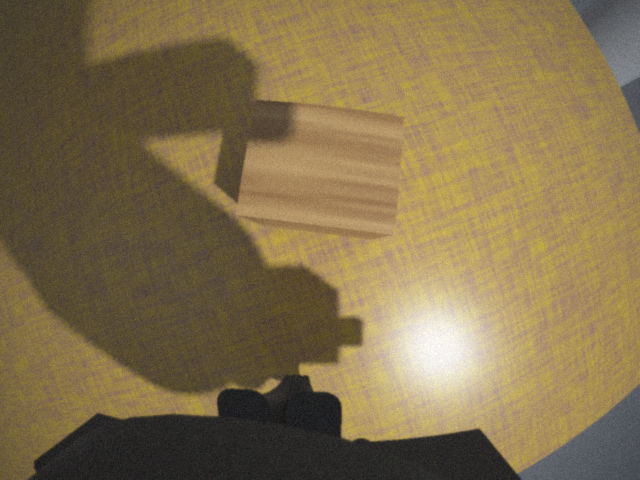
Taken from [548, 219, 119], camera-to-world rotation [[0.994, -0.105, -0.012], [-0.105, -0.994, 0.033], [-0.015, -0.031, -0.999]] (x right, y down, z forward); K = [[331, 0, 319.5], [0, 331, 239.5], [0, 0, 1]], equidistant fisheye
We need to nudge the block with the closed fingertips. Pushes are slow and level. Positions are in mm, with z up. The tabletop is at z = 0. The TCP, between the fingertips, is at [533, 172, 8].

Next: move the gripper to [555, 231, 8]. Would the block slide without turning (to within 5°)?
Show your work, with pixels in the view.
The push goes from [297, 385] to [343, 210].
In the view, it goes mostly up.
The center of mass is at [322, 178]. Projected to the push's height, it's at [322, 184].
The push's line passes right of the center of mass.
Pushing up, right of the center of mass, turns it counterclockwise.
Answer: No.

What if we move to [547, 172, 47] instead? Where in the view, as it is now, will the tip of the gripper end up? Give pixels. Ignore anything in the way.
[342, 439]

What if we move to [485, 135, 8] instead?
[195, 464]

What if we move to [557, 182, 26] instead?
[368, 372]
